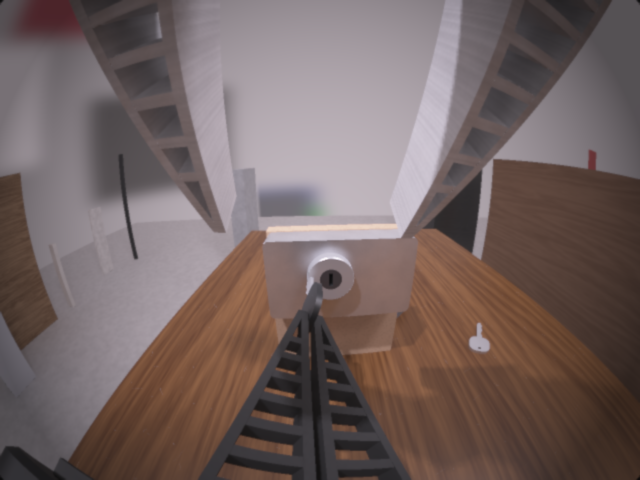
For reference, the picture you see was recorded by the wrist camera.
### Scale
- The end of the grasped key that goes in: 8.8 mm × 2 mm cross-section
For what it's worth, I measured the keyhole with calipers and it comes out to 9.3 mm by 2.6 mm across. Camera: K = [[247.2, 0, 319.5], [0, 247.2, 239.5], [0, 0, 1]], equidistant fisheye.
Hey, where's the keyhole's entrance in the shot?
(330, 279)
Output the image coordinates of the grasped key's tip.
(309, 280)
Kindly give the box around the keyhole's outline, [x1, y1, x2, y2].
[329, 273, 332, 285]
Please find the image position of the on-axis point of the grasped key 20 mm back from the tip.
(309, 296)
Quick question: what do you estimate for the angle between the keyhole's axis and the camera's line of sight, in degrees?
28
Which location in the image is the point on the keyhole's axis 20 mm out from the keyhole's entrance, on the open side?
(334, 295)
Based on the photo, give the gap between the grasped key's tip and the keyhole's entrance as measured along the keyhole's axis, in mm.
0
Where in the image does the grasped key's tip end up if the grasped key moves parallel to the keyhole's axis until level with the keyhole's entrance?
(309, 280)
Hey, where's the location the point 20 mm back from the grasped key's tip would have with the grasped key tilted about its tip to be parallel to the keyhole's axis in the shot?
(309, 296)
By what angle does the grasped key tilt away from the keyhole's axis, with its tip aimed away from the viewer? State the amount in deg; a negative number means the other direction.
0
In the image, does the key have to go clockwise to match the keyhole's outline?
No.
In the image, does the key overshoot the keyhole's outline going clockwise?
Yes.
